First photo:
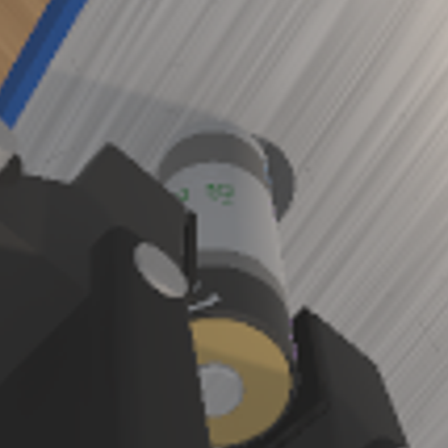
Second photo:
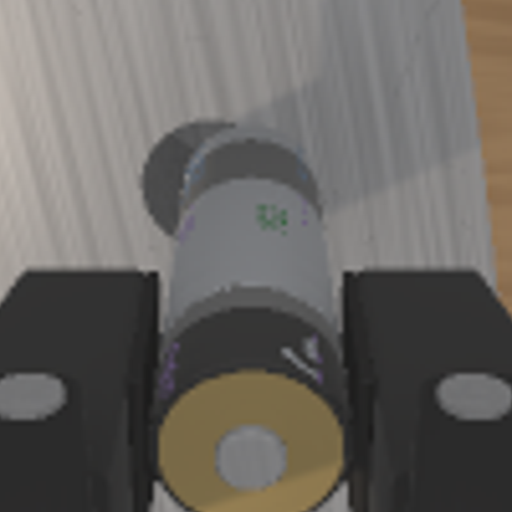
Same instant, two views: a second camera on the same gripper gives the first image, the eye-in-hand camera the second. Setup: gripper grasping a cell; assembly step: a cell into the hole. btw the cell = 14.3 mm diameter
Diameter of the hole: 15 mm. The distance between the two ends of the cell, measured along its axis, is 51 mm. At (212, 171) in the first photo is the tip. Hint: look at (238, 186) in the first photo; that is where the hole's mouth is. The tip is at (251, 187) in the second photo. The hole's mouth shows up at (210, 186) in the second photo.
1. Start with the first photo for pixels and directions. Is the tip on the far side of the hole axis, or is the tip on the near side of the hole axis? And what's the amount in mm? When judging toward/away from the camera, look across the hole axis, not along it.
Near side, 2.8 mm

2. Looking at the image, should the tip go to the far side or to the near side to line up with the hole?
Far side

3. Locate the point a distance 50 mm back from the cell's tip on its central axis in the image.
(213, 385)

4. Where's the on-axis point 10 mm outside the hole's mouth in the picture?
(240, 216)

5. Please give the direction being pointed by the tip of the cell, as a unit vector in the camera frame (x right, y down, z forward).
[0.01, -0.35, 0.94]

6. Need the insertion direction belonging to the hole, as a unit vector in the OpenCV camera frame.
[0.01, -0.35, 0.94]

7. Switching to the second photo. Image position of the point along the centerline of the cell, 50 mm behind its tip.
(250, 452)

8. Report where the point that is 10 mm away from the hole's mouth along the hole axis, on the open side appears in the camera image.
(207, 222)

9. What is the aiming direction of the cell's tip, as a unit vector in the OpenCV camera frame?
[0.01, -0.35, 0.94]

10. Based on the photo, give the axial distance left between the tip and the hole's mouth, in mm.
1.3 mm

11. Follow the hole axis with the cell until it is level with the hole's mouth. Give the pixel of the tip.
(251, 182)

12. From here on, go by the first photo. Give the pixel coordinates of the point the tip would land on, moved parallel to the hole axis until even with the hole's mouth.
(212, 167)
